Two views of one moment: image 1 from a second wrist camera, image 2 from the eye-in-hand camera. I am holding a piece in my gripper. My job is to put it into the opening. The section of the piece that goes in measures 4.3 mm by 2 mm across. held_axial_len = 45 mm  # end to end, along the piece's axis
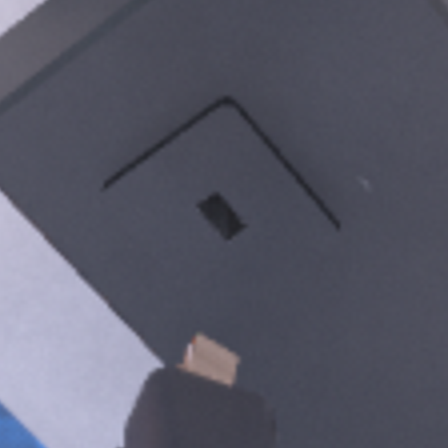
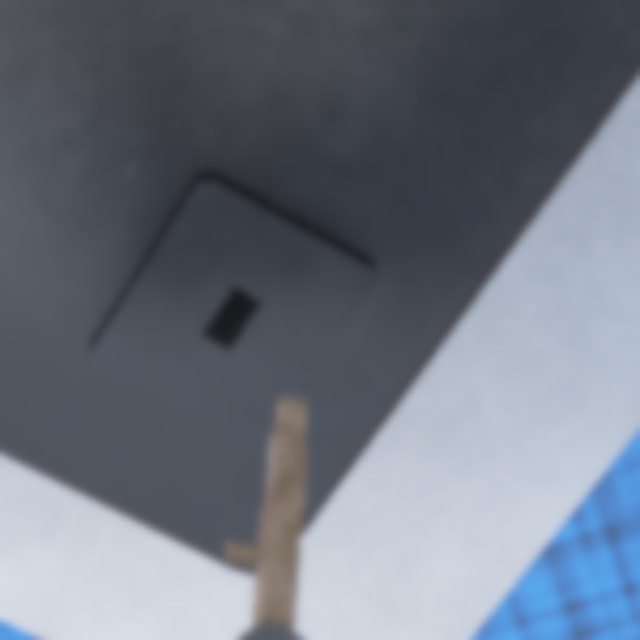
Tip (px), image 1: [212, 352]
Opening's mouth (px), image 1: [221, 216]
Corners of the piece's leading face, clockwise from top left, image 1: [198, 332], [238, 356], [227, 372], [187, 349]
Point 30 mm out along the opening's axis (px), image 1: [210, 389]
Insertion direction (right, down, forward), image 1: [0.06, -0.63, 0.78]
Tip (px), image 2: [289, 420]
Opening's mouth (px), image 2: [231, 319]
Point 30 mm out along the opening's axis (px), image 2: [234, 529]
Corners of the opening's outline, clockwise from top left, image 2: [233, 286], [262, 302], [229, 350], [201, 335]
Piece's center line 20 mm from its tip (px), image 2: [274, 601]
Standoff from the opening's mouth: 17.7 mm
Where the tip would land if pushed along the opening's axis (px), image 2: [283, 304]
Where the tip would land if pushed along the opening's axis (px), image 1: [218, 255]
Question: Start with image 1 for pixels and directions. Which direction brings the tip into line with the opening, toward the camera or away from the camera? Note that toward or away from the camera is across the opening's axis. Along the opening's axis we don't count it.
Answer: Toward
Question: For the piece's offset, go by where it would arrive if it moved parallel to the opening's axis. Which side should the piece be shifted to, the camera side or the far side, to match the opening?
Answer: The camera side, 4.2 mm.
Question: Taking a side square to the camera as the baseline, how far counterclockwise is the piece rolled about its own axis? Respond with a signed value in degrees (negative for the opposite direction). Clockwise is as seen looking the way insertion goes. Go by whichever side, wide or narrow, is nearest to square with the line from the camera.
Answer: -19
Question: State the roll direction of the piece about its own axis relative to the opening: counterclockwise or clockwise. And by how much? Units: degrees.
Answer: Counterclockwise, 21°
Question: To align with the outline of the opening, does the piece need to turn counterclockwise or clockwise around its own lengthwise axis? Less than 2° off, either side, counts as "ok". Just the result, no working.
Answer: Clockwise
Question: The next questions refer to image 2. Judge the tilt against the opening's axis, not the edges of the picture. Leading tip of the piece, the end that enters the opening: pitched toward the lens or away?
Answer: Toward the lens
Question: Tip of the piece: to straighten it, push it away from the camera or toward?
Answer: Away
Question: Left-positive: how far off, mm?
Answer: -4.1 mm
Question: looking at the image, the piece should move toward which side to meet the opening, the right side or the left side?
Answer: the left side
